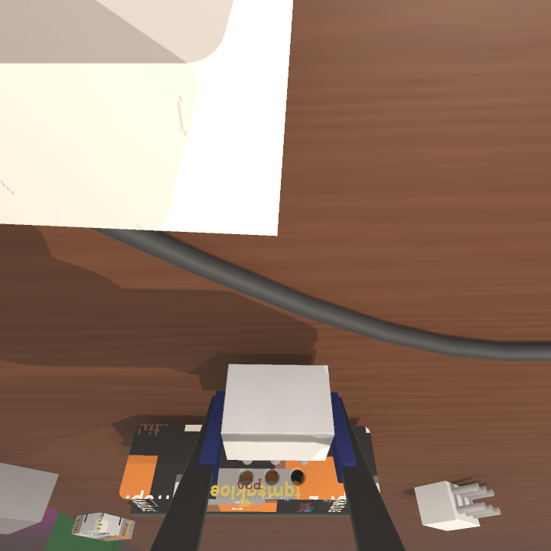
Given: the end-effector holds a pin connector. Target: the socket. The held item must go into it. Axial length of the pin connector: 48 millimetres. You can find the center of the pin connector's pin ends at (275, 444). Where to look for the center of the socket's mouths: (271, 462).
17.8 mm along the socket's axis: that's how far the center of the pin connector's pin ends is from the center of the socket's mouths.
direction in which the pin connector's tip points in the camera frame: [-0.03, 0.69, 0.72]
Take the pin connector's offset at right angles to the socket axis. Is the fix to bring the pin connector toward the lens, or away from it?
Toward the lens, 2 mm.
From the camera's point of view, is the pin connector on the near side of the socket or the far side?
The far side.
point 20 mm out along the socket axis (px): (272, 447)
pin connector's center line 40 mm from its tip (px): (277, 405)
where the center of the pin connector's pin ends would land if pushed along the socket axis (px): (274, 457)
